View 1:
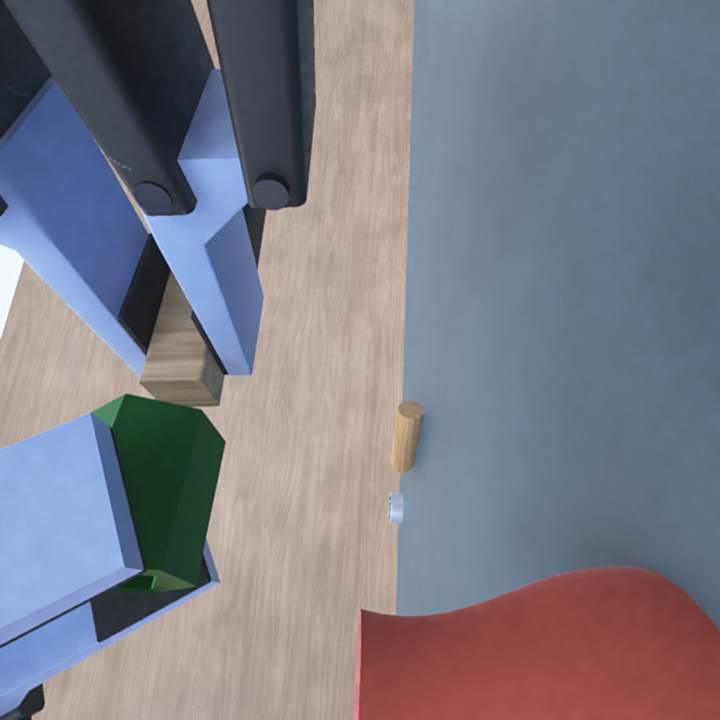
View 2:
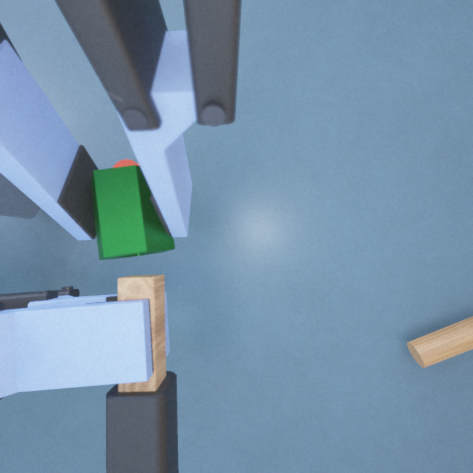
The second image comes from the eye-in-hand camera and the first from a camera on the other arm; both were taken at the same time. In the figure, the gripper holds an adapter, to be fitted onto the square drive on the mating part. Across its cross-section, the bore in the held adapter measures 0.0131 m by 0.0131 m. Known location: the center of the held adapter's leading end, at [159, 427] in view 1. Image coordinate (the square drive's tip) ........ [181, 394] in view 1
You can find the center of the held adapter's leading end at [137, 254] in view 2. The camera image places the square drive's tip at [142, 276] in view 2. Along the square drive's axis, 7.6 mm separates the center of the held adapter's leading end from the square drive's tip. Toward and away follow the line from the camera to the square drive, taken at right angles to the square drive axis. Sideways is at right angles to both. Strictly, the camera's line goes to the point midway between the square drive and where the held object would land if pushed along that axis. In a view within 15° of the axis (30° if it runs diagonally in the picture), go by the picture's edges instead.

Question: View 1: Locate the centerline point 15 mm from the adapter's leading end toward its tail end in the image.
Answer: [136, 502]

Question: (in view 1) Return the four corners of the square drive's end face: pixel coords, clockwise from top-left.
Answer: [137, 381], [200, 380], [220, 406], [164, 407]

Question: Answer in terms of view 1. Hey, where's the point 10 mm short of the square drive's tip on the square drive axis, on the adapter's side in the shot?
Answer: [171, 440]

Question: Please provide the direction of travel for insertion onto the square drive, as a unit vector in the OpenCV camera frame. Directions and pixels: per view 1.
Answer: [-0.01, -0.86, 0.51]

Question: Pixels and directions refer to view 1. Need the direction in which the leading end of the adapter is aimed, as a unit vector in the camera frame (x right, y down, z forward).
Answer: [0.00, -0.80, 0.60]

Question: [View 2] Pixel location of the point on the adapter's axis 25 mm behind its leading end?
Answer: [128, 184]

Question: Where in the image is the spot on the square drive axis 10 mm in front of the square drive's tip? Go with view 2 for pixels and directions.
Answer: [141, 247]

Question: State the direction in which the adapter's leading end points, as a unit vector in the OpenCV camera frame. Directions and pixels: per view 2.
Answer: [0.15, 0.99, -0.06]

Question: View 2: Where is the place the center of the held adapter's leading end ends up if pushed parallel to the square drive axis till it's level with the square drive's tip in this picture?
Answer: [137, 276]

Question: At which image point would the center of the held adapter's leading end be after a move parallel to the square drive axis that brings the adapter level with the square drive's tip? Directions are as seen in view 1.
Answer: [168, 393]

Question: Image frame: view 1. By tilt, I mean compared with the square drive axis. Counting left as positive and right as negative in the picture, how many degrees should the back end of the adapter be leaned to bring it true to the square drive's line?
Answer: -3.3°

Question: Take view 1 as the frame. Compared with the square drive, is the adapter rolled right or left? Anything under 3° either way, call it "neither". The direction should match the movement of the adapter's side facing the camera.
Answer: Right

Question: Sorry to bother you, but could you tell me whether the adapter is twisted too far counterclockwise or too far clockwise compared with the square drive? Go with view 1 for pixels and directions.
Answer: Clockwise

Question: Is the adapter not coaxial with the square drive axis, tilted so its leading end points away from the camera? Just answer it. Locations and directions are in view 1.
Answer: Yes

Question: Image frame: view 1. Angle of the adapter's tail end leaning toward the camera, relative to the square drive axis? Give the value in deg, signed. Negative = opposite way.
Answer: 5.7

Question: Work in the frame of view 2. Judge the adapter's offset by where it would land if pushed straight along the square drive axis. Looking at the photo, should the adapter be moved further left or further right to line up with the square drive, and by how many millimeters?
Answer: Further right, 1.5 mm

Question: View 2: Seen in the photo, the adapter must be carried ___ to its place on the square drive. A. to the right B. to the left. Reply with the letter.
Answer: A
